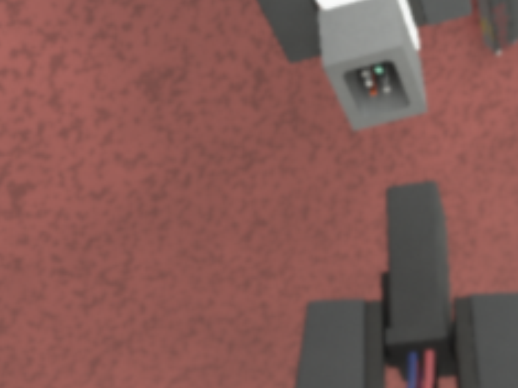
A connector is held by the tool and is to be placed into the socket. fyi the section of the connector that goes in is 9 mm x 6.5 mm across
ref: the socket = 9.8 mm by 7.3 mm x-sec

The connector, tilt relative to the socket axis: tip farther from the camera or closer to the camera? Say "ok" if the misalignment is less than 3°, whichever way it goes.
ok
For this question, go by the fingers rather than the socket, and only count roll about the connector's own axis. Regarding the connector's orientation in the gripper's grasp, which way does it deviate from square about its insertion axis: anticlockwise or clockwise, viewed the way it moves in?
Anticlockwise
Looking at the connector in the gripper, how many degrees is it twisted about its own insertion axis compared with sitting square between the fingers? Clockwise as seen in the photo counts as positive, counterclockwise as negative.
-9°
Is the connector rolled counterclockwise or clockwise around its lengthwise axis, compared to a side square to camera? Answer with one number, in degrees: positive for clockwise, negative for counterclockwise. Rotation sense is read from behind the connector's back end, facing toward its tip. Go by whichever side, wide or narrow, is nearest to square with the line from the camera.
-9
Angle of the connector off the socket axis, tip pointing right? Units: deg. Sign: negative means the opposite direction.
4
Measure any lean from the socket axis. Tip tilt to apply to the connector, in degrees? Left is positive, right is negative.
+4°
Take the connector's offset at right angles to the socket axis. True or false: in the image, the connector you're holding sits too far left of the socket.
False
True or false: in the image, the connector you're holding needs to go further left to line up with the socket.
True
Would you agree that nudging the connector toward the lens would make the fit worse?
Yes
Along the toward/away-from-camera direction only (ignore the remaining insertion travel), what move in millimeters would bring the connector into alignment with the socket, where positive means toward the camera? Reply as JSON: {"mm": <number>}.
{"mm": -2}
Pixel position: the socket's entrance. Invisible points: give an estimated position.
(377, 90)
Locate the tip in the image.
(416, 202)
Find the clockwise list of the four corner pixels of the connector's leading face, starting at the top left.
(384, 185), (435, 178), (446, 219), (398, 225)
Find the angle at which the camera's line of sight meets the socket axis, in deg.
48
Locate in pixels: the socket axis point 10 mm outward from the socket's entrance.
(383, 147)
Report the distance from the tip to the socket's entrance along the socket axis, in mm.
21
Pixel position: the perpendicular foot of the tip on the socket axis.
(391, 213)
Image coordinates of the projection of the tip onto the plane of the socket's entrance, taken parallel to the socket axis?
(400, 78)
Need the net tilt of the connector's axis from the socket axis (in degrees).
4
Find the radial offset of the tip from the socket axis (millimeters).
4
